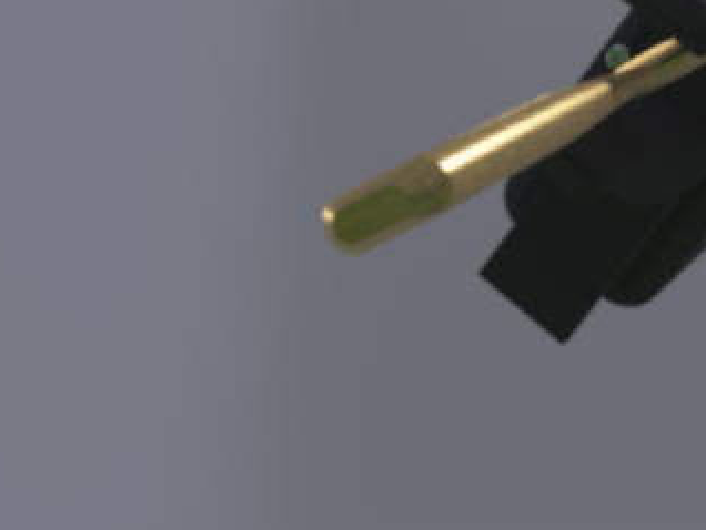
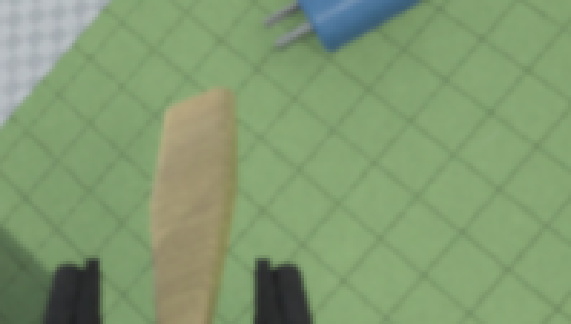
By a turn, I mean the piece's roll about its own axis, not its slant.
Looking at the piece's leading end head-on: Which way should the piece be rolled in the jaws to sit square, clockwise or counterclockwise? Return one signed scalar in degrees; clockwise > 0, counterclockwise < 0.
-25
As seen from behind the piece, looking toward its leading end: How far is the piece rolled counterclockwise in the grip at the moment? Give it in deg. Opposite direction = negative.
25
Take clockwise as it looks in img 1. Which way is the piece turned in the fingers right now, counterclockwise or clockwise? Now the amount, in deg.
25° clockwise
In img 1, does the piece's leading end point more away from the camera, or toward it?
toward
